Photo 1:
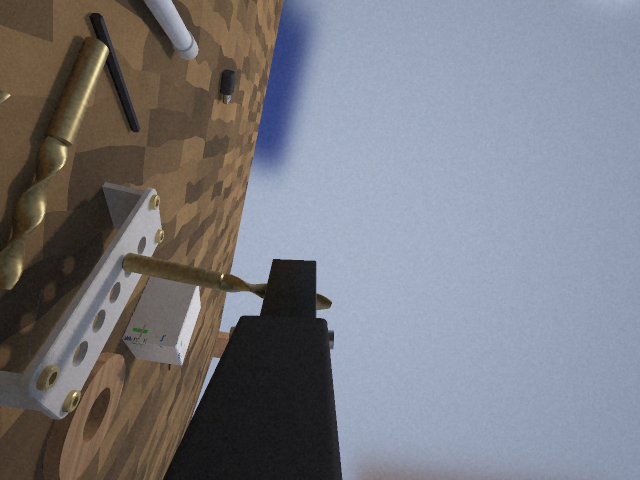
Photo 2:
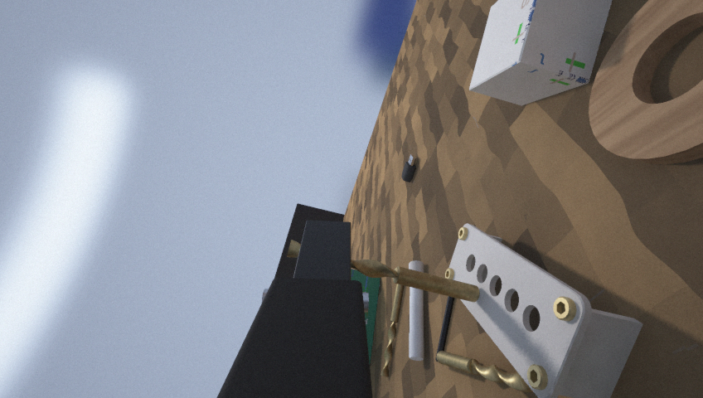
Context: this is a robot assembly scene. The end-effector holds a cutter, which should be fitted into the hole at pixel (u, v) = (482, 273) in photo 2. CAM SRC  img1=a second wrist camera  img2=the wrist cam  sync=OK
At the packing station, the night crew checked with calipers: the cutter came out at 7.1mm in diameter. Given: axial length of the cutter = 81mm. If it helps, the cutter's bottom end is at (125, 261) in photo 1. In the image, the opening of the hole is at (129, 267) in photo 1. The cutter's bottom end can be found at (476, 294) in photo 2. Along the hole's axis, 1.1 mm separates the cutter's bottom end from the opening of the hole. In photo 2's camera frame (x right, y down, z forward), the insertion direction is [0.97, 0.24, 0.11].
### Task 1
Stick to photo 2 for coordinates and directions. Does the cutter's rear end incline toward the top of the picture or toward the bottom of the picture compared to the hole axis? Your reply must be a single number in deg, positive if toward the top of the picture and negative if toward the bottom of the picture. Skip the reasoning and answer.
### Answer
1
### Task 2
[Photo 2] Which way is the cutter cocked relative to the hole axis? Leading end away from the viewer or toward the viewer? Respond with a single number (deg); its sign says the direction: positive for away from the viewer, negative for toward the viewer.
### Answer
1
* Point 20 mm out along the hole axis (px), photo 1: (180, 277)
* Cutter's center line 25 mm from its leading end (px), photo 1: (192, 275)
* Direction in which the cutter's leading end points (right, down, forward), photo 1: [-0.96, -0.24, -0.16]
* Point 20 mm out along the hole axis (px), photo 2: (438, 263)
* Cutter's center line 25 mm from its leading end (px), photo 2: (421, 280)
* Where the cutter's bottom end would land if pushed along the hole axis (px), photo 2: (478, 294)
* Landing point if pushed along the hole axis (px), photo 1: (122, 260)
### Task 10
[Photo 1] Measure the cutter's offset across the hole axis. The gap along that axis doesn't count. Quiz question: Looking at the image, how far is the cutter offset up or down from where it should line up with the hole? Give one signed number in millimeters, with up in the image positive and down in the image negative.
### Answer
+2 mm
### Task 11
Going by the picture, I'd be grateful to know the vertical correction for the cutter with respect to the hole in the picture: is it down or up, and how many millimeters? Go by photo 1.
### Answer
Down, 2 mm
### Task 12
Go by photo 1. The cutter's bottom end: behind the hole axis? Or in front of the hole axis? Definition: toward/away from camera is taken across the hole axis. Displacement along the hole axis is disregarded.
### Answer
In front
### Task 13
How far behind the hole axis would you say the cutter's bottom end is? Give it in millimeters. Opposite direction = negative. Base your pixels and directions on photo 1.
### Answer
-9
